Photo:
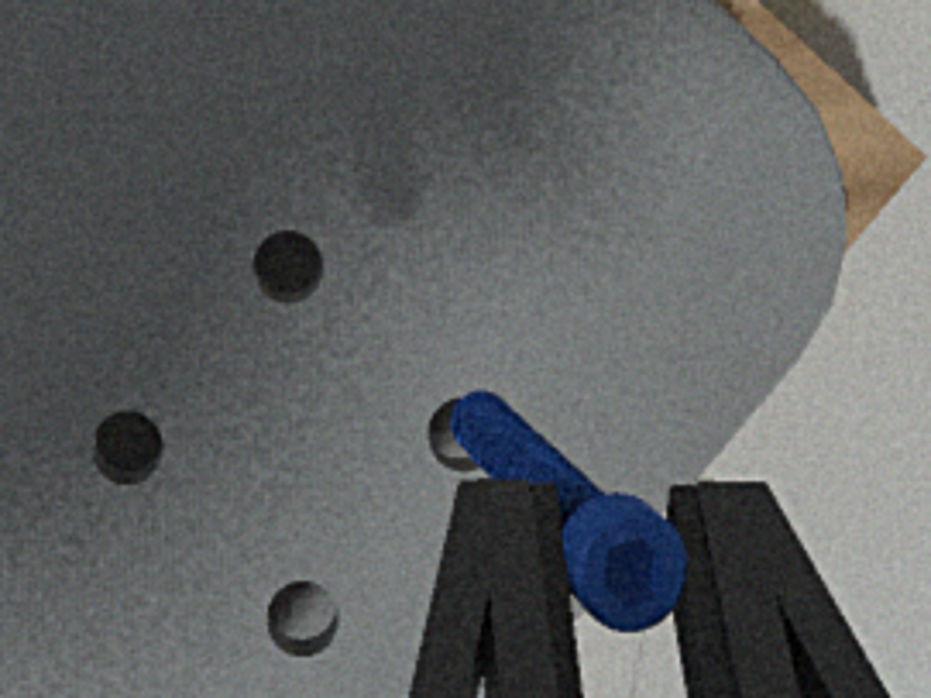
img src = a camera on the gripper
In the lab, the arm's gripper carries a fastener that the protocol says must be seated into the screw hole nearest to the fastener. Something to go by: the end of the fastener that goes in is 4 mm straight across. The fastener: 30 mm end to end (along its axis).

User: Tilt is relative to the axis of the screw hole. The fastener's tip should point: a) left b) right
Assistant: b
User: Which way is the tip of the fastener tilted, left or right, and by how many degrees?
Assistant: Left, 10 degrees
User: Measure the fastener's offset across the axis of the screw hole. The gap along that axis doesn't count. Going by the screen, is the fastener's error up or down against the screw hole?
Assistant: The error is up on the screen.
